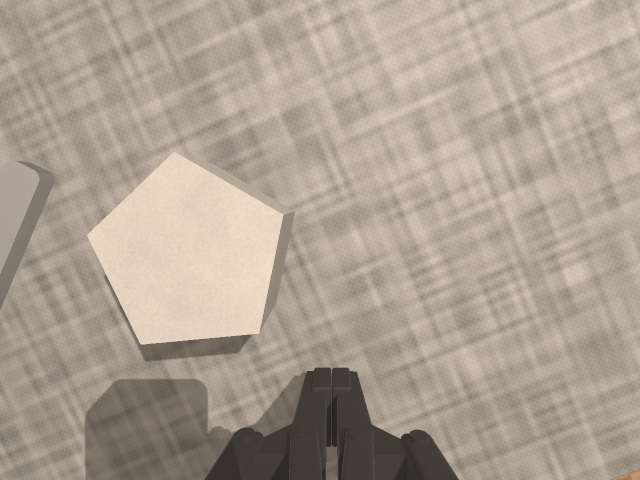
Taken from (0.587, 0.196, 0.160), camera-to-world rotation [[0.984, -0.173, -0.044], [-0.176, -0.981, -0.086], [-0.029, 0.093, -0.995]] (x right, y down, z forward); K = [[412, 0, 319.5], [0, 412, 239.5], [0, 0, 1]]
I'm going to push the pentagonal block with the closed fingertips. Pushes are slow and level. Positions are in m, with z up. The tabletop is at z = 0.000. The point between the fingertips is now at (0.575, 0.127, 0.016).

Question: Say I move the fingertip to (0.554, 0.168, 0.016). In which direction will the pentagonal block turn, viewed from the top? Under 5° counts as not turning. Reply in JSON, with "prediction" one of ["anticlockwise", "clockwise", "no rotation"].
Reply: {"prediction": "no rotation"}

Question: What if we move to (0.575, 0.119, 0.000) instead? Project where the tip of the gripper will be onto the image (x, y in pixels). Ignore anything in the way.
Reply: (335, 396)

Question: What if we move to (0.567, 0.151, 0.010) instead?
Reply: (299, 330)

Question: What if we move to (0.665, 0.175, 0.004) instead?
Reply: (546, 219)
